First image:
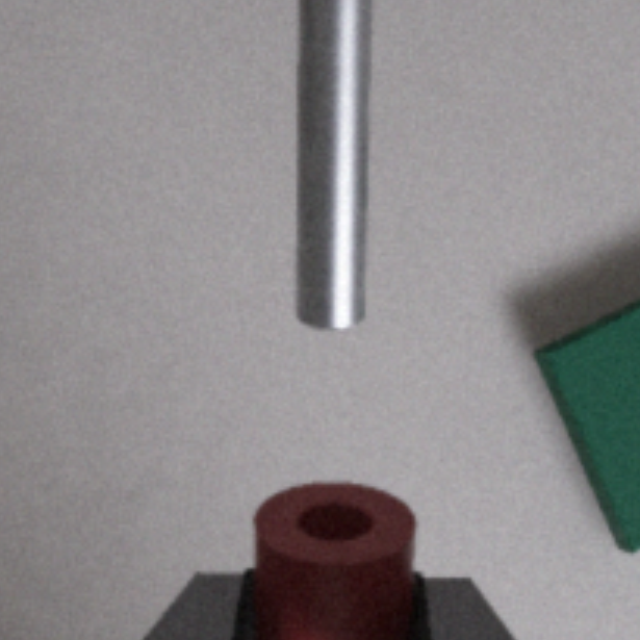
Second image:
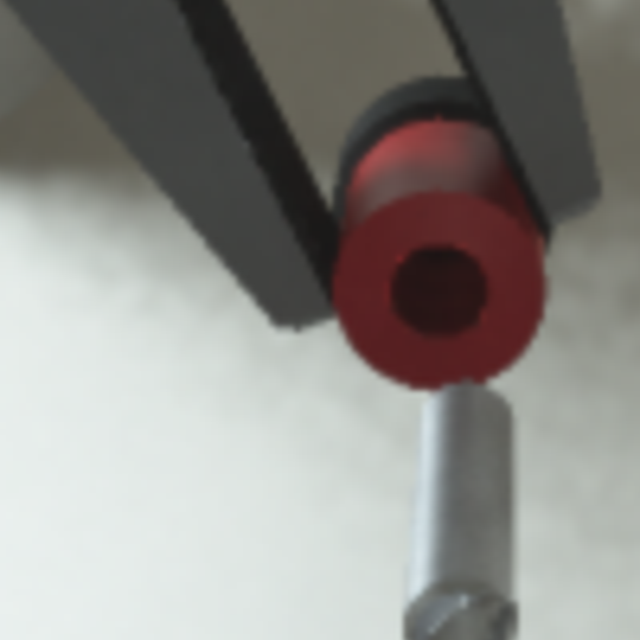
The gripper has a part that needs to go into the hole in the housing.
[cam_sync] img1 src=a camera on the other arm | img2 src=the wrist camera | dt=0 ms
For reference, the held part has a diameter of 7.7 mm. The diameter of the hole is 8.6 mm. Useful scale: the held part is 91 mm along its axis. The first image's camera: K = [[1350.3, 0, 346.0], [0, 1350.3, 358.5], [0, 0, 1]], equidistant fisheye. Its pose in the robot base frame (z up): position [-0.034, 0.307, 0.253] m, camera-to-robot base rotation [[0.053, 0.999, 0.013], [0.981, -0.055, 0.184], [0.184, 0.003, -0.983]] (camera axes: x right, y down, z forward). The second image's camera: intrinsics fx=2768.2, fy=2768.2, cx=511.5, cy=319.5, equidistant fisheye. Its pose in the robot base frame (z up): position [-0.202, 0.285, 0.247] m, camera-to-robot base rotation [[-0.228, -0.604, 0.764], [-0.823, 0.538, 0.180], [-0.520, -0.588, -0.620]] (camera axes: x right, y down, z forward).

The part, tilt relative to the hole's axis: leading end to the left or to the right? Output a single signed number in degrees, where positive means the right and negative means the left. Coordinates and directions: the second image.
0
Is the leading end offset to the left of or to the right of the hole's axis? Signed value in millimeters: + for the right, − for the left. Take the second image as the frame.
2.8
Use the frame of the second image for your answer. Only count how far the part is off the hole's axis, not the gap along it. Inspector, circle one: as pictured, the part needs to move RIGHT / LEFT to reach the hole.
Left
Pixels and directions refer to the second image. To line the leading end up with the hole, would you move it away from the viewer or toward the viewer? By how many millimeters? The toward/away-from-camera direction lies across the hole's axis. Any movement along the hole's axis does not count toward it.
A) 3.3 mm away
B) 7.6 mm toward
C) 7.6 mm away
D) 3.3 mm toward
D
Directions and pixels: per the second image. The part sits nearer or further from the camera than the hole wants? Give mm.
Further, 3.3 mm.
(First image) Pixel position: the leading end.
[330, 320]
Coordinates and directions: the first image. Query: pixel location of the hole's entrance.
[335, 520]
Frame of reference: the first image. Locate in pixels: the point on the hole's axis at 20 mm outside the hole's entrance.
[338, 361]
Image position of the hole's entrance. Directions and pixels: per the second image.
[439, 292]
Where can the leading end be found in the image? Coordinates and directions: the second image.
[467, 423]
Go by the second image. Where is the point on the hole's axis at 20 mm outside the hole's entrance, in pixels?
[435, 370]
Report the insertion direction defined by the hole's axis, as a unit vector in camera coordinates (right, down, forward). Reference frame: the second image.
[-0.01, -0.33, 0.95]
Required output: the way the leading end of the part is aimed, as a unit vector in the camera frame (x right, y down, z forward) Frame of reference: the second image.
[0.00, -0.31, 0.95]
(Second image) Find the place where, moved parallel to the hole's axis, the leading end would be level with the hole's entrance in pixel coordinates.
[469, 329]
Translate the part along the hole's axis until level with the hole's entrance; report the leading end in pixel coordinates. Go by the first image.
[326, 502]
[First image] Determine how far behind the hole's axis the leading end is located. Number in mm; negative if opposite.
4.2
